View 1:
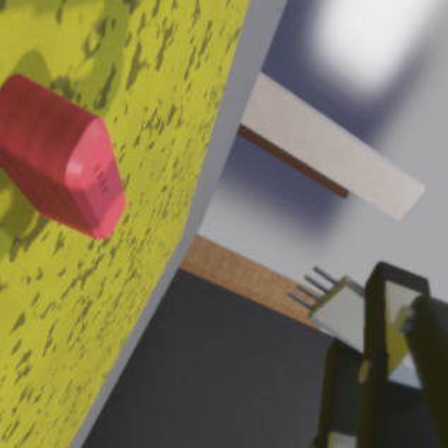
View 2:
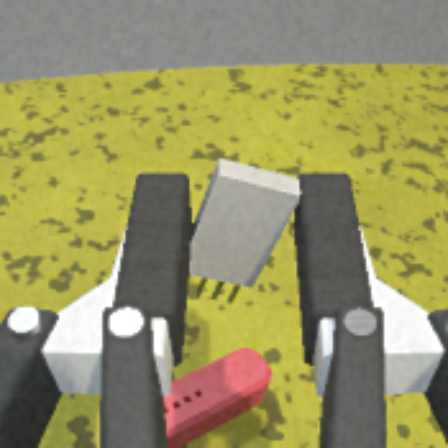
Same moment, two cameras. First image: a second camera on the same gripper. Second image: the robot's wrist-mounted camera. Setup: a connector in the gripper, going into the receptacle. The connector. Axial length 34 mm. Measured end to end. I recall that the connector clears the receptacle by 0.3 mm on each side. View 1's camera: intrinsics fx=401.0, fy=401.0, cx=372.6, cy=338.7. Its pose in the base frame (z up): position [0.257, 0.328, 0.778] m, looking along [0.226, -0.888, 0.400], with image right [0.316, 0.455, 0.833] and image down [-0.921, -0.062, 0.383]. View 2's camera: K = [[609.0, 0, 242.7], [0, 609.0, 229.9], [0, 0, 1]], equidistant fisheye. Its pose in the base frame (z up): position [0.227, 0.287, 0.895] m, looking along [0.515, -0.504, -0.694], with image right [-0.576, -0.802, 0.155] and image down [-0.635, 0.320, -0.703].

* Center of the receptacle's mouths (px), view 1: (101, 180)
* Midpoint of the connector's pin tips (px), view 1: (300, 280)
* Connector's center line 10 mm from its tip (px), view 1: (332, 301)
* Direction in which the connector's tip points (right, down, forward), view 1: [-0.72, -0.47, -0.50]
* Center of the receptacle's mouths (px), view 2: (182, 401)
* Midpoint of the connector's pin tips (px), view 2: (205, 296)
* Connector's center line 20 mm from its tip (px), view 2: (235, 230)
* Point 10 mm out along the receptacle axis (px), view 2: (184, 382)
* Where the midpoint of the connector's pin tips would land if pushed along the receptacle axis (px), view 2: (187, 398)
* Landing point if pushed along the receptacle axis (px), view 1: (103, 184)
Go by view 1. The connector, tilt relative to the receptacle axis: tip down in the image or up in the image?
Up
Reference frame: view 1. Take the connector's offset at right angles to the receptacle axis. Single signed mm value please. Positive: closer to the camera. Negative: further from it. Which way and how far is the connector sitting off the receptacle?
-1.8
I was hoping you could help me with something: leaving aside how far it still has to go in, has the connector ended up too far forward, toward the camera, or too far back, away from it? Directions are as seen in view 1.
back
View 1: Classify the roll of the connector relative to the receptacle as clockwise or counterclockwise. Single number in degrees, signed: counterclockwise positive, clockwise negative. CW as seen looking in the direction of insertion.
-35.6
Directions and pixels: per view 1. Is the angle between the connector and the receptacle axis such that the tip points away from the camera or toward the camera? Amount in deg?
6.4° toward
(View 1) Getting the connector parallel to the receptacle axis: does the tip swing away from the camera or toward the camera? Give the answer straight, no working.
Away
